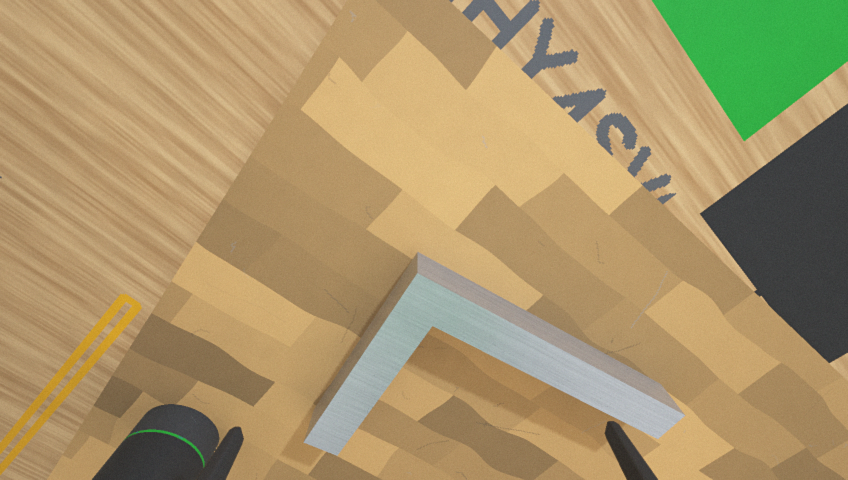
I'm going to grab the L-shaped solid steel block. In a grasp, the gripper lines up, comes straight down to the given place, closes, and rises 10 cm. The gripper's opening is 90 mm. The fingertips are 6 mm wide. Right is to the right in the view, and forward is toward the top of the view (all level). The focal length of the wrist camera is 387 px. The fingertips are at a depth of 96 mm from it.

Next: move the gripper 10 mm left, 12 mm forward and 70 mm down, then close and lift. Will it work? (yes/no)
no

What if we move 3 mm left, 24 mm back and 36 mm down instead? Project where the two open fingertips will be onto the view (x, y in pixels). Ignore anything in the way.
[287, 397] and [540, 393]

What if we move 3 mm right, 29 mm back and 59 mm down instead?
[322, 362] and [538, 359]

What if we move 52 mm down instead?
[301, 314] and [544, 311]

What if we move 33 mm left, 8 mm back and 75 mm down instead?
[240, 299] and [449, 297]
